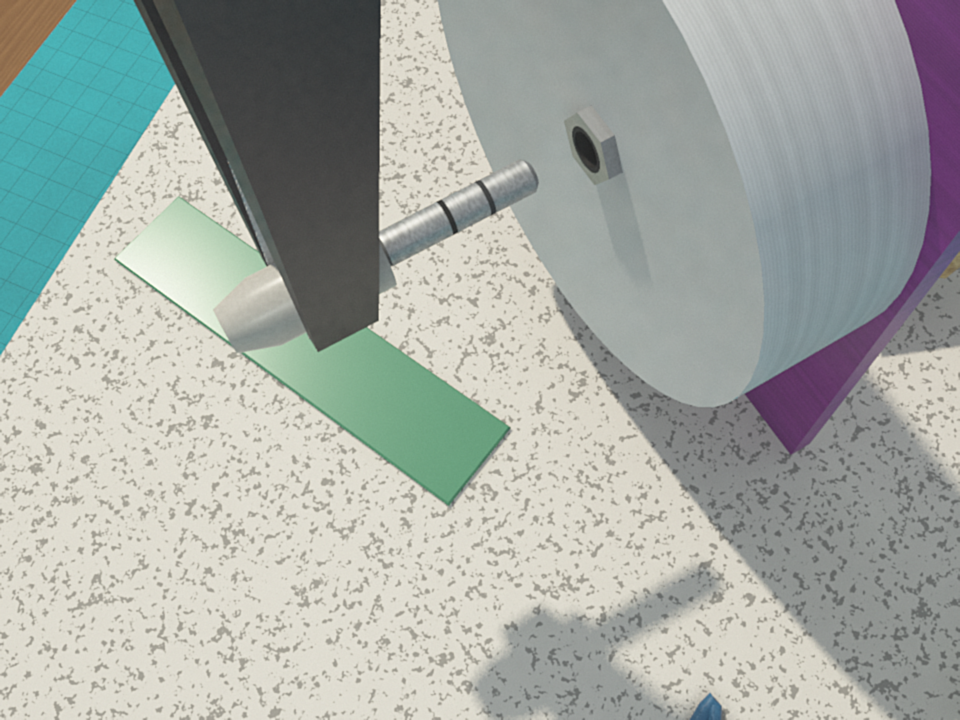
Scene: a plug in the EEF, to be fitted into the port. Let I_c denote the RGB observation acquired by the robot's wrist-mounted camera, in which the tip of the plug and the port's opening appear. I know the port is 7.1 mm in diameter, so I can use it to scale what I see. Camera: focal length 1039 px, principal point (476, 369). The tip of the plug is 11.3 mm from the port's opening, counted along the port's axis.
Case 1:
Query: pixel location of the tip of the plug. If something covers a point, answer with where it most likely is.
(532, 173)

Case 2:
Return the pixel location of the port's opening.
(585, 149)

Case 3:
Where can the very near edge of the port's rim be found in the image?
(592, 146)

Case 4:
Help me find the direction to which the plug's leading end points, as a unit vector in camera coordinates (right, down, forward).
[0.87, -0.47, 0.15]

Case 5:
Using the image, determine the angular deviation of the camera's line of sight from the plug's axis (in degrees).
73.7 degrees

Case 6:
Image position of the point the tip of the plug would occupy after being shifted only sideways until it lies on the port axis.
(531, 177)

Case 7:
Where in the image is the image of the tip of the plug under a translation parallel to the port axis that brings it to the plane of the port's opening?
(587, 145)

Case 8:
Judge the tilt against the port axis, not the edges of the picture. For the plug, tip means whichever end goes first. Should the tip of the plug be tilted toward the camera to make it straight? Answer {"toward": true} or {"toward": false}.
{"toward": false}

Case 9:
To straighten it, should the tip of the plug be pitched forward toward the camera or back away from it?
The tip should be pitched back away from the camera.

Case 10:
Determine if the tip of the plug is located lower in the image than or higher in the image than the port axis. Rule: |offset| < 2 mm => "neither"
neither

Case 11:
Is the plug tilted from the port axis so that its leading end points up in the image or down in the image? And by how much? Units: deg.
Up, 0.3 degrees

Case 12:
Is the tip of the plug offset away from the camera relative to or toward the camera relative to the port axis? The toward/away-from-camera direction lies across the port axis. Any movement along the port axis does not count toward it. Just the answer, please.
Toward

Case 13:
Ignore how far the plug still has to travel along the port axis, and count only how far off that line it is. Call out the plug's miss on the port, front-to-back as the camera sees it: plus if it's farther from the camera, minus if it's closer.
-1 mm

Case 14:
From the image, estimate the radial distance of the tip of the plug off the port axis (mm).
2 mm
